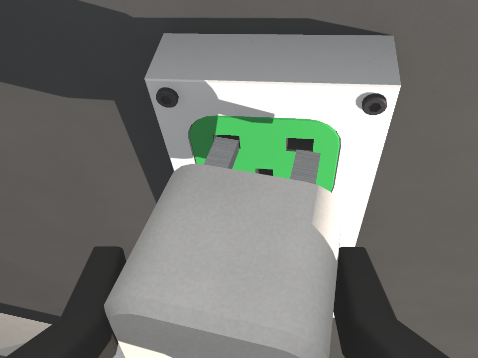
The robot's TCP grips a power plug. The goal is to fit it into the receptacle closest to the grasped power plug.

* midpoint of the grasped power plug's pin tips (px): (265, 174)
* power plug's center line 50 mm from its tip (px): (217, 339)
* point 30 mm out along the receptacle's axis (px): (252, 246)
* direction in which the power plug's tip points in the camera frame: [0.24, -0.68, 0.69]
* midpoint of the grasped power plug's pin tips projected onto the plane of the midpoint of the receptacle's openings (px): (269, 146)
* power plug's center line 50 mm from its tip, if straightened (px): (242, 356)
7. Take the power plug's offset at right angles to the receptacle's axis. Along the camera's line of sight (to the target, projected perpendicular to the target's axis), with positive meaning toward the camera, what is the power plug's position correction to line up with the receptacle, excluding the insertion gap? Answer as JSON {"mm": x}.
{"mm": -8.6}
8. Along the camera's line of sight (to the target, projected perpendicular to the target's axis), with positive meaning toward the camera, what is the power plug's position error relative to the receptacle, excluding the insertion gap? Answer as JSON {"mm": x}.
{"mm": 8.6}
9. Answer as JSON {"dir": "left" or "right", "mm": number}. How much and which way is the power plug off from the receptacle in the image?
{"dir": "right", "mm": 1.0}
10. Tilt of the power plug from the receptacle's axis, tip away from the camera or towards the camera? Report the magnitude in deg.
away, 8 degrees
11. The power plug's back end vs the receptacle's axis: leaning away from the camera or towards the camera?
towards
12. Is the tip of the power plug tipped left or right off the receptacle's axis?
right
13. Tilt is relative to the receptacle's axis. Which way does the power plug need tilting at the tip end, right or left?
Left
